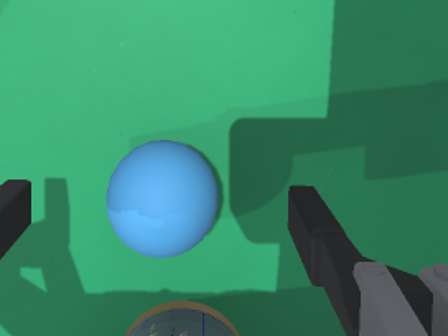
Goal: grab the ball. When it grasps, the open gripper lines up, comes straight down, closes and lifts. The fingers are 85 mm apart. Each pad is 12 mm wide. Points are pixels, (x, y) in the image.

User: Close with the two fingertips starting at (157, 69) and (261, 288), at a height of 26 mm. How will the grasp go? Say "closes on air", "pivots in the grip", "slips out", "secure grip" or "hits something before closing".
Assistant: slips out
